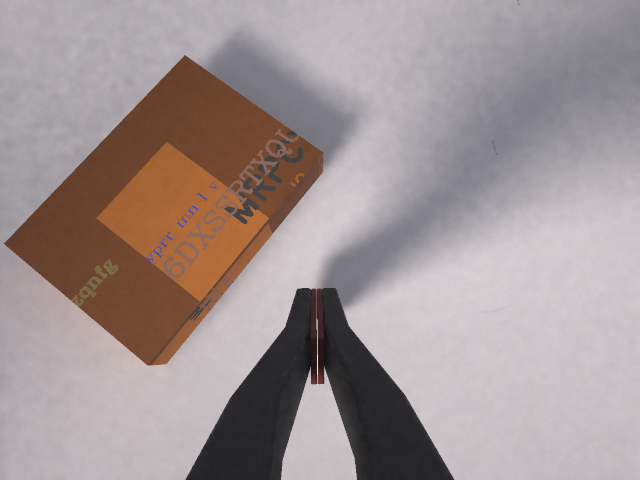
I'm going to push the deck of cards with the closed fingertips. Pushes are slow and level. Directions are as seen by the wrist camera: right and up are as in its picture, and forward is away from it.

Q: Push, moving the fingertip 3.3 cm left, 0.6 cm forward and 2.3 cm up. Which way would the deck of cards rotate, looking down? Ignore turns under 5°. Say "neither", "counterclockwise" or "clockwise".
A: neither

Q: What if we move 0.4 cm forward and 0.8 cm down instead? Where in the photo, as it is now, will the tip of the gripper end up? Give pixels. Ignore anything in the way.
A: (318, 328)

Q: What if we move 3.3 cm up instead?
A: (316, 203)

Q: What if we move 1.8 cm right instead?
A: (373, 306)
